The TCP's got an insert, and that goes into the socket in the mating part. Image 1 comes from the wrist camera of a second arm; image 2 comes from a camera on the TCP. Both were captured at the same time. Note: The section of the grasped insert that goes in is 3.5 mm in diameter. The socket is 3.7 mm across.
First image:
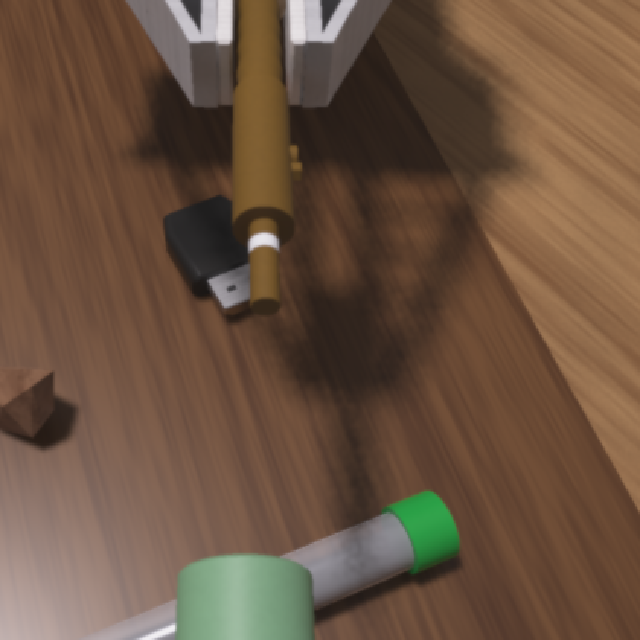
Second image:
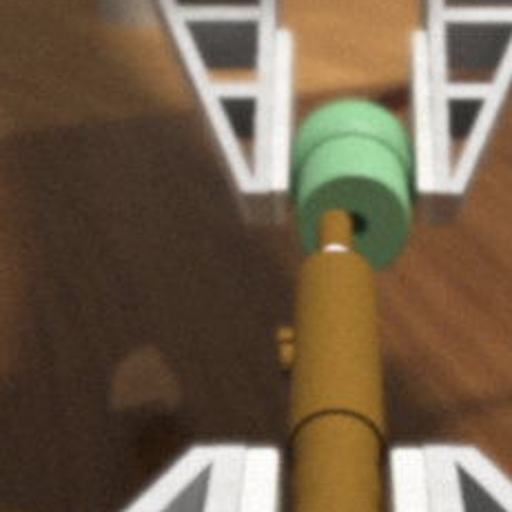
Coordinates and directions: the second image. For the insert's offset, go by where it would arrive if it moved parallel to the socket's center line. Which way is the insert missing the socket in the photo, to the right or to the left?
It's missing it to the left.
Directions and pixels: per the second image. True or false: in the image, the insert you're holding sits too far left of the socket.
True
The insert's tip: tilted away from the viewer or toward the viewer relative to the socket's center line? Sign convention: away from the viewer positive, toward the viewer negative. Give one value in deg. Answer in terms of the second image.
-3.6
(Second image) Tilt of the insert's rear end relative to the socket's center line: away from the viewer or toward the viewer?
away
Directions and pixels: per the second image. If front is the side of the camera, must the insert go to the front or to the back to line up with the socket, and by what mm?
To the back, 12.2 mm.
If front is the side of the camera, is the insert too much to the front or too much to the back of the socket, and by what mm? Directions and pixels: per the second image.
Too much to the front, 12.2 mm.
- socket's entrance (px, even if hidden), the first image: [245, 575]
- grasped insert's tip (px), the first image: [265, 307]
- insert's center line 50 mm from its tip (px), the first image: [259, 38]
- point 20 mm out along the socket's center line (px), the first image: [245, 412]
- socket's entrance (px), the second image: [352, 225]
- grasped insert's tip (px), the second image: [334, 224]
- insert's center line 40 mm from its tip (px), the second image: [335, 481]
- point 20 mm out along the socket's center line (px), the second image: [355, 300]
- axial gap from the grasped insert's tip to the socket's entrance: 26.8 mm
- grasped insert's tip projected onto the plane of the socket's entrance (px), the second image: [335, 134]
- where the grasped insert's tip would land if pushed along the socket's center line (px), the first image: [269, 535]
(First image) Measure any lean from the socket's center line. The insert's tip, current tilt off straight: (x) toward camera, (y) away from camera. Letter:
x
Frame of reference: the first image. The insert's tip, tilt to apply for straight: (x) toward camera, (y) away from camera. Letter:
y
